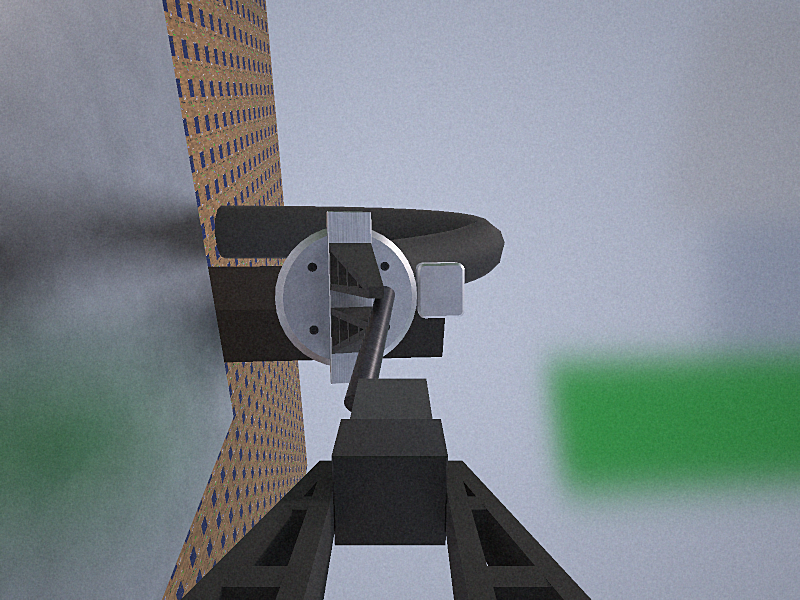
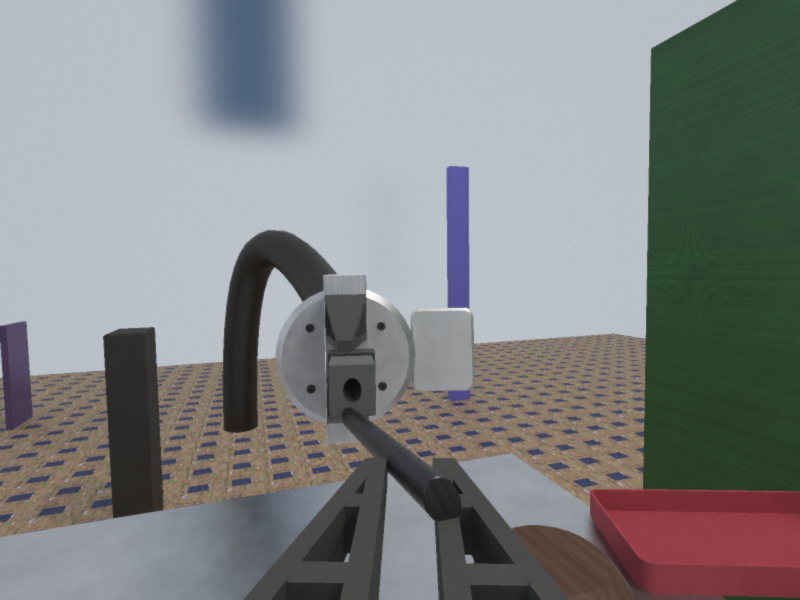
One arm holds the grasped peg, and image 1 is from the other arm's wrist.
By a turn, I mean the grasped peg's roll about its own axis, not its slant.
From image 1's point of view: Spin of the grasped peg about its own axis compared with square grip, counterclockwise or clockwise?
Clockwise
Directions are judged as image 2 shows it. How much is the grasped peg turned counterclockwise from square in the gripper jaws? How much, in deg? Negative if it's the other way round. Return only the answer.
28.0
